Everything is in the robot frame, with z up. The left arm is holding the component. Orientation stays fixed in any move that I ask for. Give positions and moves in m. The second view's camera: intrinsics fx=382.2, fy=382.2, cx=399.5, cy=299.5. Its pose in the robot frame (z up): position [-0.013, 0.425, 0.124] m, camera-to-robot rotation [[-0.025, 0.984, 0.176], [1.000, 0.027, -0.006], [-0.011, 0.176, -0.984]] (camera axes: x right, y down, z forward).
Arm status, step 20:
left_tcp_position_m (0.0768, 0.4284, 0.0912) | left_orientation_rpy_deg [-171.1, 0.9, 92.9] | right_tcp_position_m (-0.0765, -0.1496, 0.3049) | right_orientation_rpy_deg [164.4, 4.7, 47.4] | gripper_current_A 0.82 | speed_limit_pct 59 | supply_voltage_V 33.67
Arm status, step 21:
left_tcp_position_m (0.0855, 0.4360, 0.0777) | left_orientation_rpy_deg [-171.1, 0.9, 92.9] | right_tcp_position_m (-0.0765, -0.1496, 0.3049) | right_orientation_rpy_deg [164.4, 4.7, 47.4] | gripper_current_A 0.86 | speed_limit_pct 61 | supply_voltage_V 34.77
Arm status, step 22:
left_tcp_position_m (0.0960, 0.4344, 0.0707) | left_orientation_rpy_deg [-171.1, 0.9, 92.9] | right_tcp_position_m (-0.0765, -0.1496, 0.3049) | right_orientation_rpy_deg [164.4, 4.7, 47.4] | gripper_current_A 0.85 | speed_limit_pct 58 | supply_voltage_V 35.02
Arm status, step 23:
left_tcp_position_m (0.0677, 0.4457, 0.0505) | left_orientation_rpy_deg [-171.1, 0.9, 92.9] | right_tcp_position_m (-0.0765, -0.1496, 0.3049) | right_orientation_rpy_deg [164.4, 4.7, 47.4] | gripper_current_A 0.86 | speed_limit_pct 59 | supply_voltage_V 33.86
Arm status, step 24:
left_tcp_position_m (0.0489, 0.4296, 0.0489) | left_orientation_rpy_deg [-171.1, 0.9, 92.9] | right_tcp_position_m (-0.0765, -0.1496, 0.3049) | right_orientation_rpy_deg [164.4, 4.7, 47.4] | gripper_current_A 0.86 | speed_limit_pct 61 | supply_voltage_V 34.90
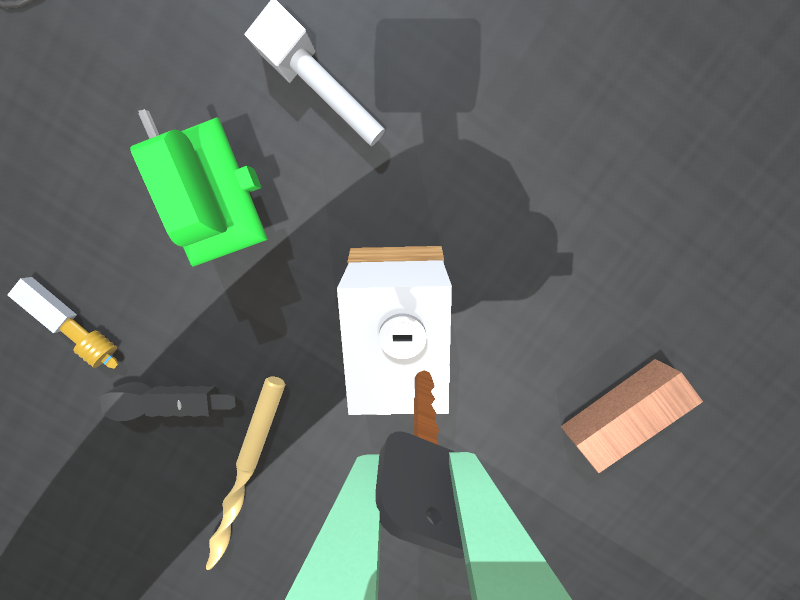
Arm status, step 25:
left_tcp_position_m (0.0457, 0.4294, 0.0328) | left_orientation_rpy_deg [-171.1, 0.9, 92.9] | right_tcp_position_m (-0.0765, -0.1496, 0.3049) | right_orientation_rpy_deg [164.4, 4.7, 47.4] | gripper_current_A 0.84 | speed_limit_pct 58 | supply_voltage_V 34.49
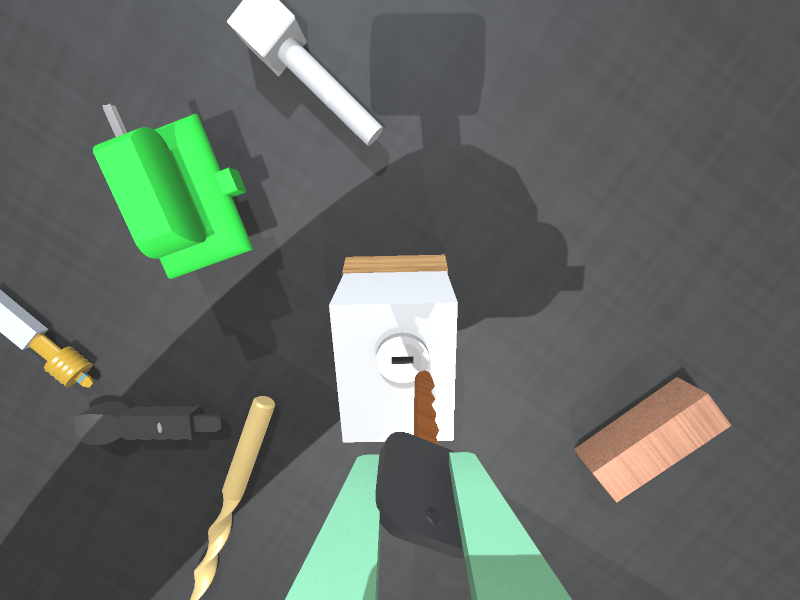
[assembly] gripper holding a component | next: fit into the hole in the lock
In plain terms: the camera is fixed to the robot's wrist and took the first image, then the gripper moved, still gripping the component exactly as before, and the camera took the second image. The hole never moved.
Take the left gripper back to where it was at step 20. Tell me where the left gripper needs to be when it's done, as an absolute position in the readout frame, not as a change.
(0.0768, 0.4284, 0.0912)
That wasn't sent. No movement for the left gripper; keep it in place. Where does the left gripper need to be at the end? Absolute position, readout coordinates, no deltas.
(0.0457, 0.4294, 0.0328)
